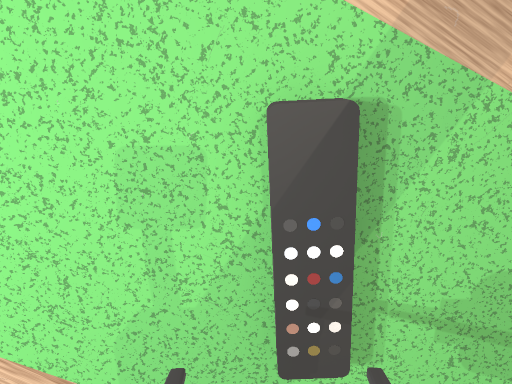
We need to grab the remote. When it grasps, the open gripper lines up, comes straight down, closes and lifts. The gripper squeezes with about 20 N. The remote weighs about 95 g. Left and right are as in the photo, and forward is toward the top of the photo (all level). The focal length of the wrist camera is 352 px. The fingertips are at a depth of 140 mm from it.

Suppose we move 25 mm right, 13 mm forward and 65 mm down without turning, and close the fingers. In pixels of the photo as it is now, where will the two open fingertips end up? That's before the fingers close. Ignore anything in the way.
[251, 262] and [379, 262]

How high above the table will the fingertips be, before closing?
8 mm

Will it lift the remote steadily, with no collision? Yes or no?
Yes

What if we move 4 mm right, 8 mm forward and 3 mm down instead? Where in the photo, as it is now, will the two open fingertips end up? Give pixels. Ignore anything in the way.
[195, 351] and [376, 351]
